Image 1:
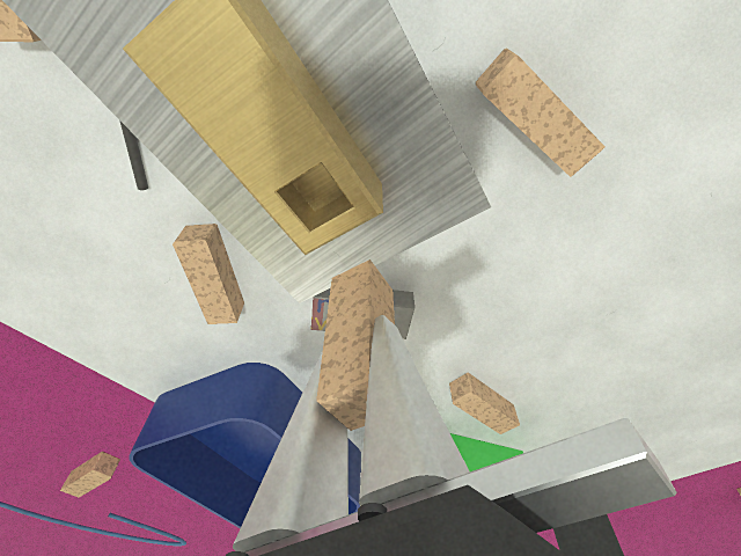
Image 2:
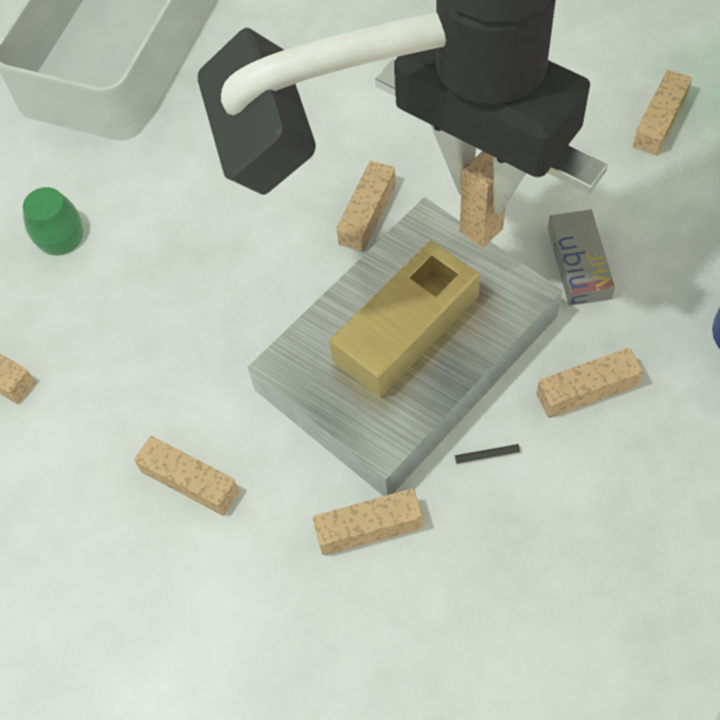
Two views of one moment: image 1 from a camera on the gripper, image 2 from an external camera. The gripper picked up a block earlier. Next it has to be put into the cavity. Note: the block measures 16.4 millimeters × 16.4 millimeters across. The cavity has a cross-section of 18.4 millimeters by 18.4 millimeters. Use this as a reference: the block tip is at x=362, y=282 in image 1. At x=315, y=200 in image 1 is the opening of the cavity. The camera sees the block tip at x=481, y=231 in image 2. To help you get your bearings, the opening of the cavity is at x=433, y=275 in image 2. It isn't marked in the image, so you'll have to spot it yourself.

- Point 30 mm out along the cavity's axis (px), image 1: x=303, y=250
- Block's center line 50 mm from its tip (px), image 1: x=359, y=396
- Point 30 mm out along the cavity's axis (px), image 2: x=433, y=243
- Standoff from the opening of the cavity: 5.0 mm
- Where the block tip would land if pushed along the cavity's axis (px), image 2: x=481, y=236
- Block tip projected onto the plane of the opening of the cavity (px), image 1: x=362, y=274
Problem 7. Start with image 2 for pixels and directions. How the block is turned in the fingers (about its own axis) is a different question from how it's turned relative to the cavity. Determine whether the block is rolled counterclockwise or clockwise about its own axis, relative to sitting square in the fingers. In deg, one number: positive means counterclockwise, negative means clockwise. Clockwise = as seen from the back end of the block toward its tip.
-8
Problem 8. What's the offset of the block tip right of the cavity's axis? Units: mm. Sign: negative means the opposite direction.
24.2
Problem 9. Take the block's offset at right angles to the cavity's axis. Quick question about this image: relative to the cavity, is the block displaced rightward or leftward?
It's displaced rightward.
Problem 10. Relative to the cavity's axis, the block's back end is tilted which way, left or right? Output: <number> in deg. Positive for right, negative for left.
0
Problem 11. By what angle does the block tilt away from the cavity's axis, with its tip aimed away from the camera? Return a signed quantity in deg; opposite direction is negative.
0
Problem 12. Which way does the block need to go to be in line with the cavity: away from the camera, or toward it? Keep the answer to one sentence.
It needs to go toward the camera.
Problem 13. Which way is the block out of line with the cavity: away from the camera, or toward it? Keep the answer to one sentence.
It is out of line away from the camera.
